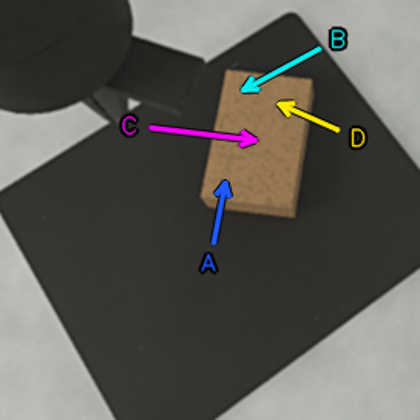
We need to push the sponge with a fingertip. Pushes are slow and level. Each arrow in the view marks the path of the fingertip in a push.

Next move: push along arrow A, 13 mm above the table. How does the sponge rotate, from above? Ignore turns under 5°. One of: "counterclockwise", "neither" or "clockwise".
clockwise
